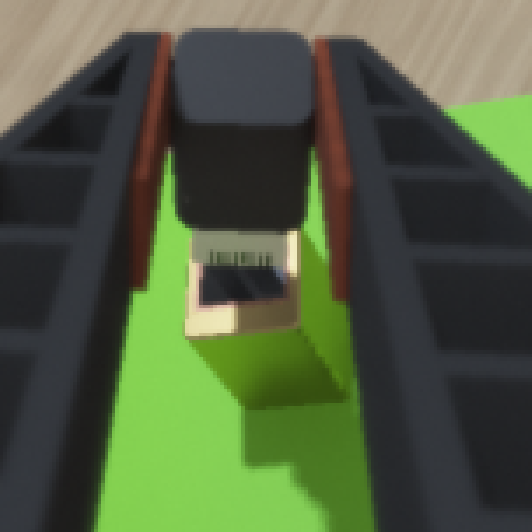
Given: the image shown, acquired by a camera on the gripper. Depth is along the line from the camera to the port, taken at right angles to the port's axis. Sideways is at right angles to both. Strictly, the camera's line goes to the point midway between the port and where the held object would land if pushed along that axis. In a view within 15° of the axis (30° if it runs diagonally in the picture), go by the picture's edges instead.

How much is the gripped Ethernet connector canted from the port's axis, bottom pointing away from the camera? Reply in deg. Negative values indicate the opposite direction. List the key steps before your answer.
Bottom at (240, 241)
30 mm back along its center line: (242, 122)
If it were straight, that would be at (146, 108)
The difference has a component of 55.9 px toward the camera
At about 6.9 px/mm, that's 55.9 / 6.9 = 8.1 mm
Its top leans asin(8.1 / 30) = 16° that way, so its bottom points away from the camera
Answer: 16

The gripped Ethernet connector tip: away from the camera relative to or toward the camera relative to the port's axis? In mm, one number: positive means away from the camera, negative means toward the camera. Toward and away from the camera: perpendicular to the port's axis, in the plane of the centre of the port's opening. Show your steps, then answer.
Bottom at (240, 241), port at (242, 277)
Gap along the axis ≈ 10.9 mm
Pushed straight in, it lands at (270, 283)
Its miss has a component of 20.9 px toward the camera
Scale that way ≈ 6.57 px/mm
Offset = 20.9 / 6.57 = 3.2 mm
Answer: -3.2

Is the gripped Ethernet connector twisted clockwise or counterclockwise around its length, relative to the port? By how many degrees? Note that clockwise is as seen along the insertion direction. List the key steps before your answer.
Across its bottom, its midline runs from (194, 238) to (286, 243)
Matched to the port, that would run from (194, 238) to (286, 243)
So it's rolled about 0°
Answer: 0°

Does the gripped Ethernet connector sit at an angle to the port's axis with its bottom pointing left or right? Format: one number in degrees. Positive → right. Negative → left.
-15

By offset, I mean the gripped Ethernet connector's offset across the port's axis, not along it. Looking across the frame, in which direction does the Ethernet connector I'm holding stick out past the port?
To the right.

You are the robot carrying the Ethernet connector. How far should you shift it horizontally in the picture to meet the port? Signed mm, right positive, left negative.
-2.6 mm
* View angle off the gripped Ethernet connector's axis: 25°
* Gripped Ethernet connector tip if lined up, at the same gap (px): (211, 236)
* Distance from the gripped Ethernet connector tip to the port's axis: 4.1 mm
